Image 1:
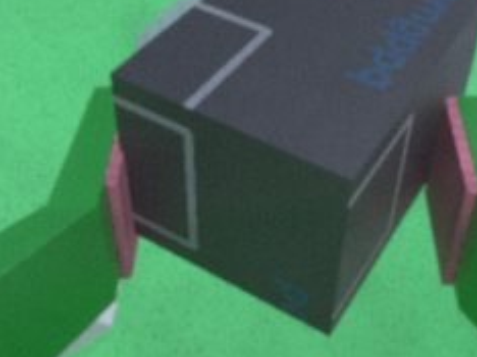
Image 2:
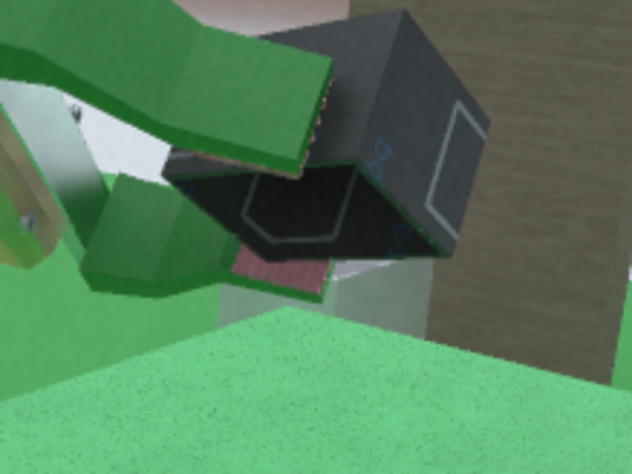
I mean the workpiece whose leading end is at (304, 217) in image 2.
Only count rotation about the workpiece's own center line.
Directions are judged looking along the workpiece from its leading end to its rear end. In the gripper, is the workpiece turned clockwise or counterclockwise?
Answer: counterclockwise

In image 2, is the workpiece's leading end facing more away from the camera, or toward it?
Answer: toward
